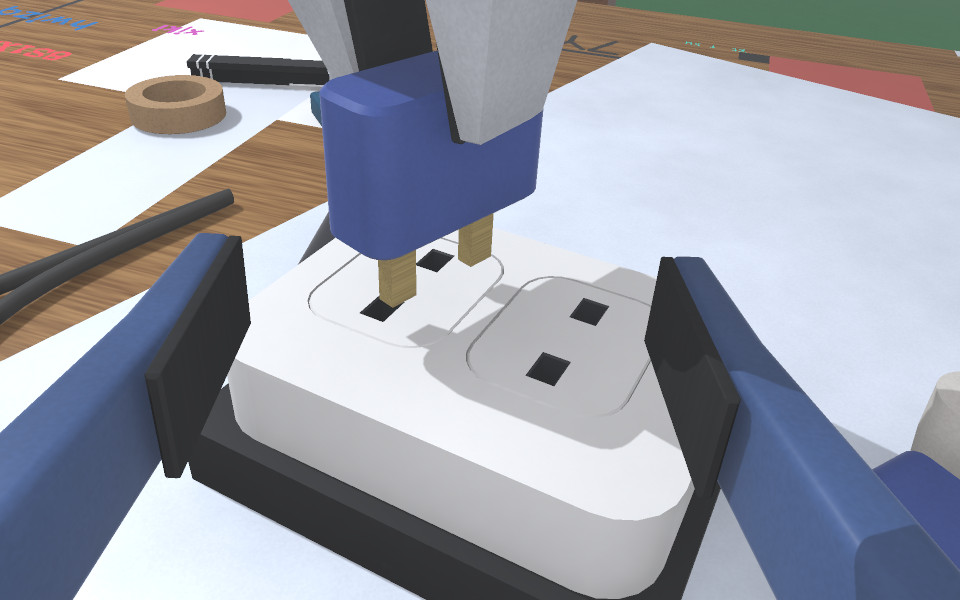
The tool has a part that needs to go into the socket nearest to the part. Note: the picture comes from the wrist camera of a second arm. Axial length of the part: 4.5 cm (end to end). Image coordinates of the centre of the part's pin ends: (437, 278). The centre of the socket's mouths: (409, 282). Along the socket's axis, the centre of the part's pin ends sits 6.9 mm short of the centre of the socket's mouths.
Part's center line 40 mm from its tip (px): (440, 94)
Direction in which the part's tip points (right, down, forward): [-0.04, 0.81, 0.58]
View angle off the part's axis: 56.0°
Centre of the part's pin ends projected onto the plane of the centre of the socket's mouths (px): (437, 305)
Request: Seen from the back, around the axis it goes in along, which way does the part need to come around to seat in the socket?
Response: Counterclockwise
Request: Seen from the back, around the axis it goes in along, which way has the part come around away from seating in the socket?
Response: Clockwise
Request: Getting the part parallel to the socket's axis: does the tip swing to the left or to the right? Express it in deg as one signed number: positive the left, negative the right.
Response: 0.0
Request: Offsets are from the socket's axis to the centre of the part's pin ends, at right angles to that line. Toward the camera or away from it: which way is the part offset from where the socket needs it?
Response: Toward
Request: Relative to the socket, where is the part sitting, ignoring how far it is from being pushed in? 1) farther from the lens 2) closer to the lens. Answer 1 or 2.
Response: 2
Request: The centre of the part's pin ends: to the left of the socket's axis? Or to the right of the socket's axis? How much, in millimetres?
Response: Right, 6.0 mm
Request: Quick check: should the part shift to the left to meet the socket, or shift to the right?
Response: It should shift to the left.
